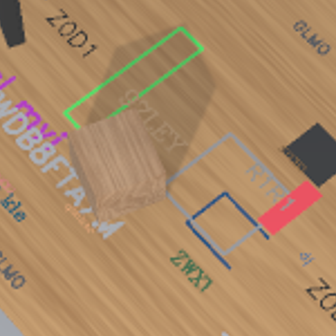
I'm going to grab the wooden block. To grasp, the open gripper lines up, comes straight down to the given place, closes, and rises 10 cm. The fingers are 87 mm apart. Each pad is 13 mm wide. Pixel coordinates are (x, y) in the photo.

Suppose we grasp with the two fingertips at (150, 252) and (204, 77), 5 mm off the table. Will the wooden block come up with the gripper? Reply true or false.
false
